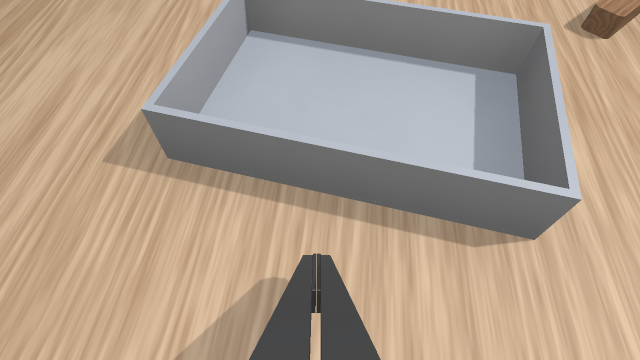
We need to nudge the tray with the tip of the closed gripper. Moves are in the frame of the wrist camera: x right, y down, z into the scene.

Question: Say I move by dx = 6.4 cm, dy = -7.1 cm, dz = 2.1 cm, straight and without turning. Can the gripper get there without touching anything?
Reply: No

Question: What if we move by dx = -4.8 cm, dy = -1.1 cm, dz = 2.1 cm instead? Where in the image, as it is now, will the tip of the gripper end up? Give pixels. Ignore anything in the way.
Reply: (211, 227)

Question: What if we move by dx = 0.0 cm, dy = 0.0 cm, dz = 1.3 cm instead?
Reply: (316, 256)
